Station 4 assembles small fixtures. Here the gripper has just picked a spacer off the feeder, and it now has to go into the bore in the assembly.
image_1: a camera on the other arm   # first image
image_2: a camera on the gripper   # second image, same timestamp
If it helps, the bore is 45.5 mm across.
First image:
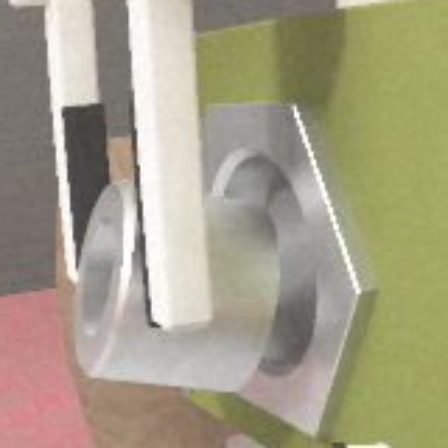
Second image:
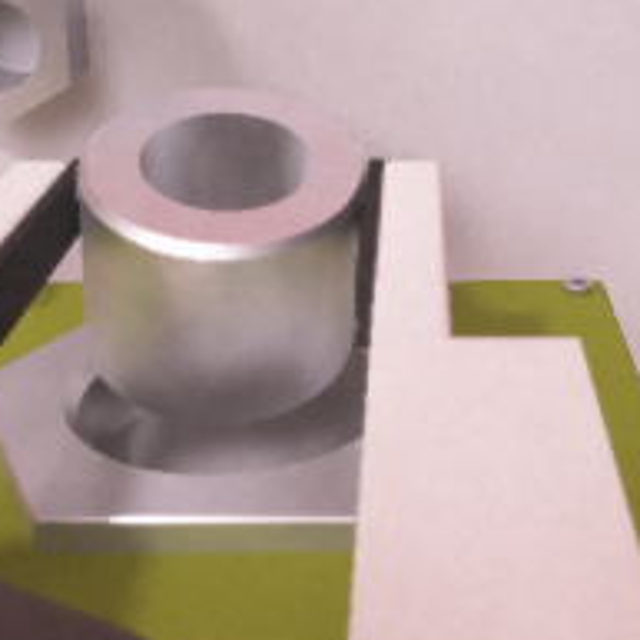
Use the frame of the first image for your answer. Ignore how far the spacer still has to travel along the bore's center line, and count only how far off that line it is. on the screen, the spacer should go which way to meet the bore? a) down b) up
b

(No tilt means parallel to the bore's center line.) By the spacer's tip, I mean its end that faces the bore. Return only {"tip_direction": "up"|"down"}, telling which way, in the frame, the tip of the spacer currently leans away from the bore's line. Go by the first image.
{"tip_direction": "down"}

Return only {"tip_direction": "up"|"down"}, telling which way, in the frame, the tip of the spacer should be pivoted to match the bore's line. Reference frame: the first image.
{"tip_direction": "up"}

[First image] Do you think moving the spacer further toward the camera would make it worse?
Yes

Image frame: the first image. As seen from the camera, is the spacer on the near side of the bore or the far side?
near

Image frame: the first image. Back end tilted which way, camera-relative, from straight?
Away from the camera.
